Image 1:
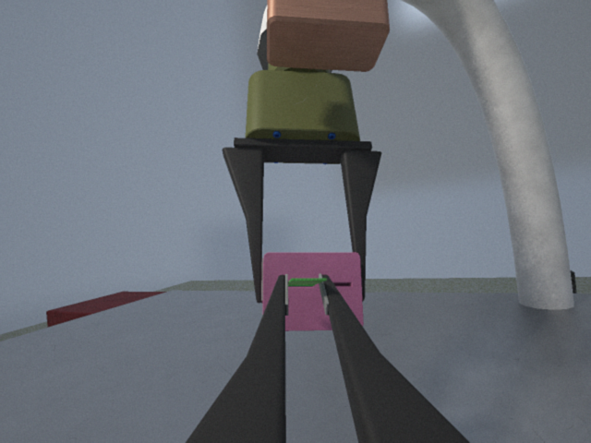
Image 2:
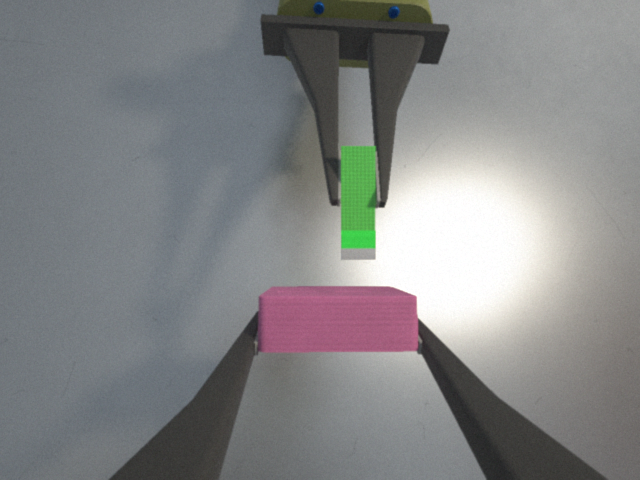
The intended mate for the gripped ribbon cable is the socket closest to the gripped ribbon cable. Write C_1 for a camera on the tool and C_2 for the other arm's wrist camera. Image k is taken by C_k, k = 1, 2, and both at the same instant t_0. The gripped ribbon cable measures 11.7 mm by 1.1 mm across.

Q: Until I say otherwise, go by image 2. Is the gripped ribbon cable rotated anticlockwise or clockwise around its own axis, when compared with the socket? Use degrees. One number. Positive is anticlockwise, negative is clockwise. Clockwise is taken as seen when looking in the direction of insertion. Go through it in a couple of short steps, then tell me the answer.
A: Across its leading end, its midline runs from (341, 260) to (375, 260)
Matched to the socket, that would run from (341, 260) to (375, 260)
So it's rolled about 0°
So: 0
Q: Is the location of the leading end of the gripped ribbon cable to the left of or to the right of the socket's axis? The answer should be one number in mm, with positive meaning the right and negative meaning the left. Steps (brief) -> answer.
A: Leading end at (358, 260), socket at (354, 291)
Gap along the axis ≈ 10.5 mm
Pushed straight in, it lands at (358, 291)
Its miss has a component of 4.4 px to the right
Scale that way ≈ 2.98 px/mm
Offset = 4.4 / 2.98 = 1.5 mm
So: 1.5
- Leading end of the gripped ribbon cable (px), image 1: (298, 285)
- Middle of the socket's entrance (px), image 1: (299, 284)
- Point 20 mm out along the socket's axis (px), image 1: (304, 283)
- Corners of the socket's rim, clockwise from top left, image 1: (286, 283), (312, 282), (312, 286), (286, 287)
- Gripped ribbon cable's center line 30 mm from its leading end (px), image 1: (306, 281)
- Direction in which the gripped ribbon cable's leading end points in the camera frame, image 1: [-0.08, 0.24, 0.97]
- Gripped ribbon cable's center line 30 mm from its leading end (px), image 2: (358, 172)
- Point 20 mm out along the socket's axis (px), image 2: (353, 231)
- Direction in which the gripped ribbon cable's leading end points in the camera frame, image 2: [0.00, 1.00, -0.02]
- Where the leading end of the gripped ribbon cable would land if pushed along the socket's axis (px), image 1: (296, 285)
